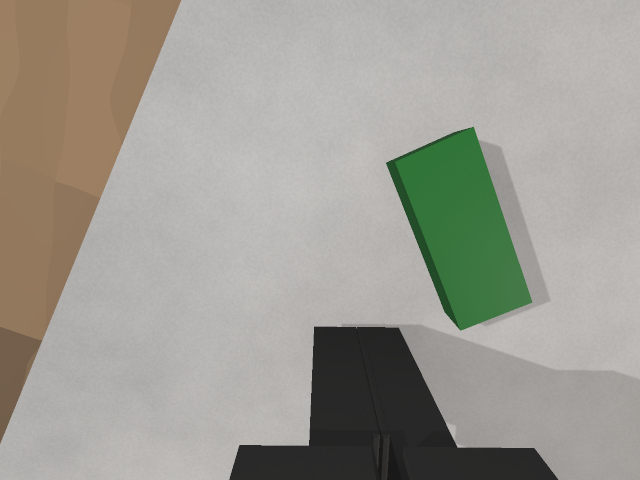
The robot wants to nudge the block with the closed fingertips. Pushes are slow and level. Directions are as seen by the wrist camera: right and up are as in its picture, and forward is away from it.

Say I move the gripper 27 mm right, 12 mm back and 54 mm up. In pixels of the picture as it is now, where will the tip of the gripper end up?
(459, 173)

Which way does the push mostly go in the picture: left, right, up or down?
up

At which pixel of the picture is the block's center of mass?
(457, 231)

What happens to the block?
It slides, and turns clockwise by about 25° (seen from above).
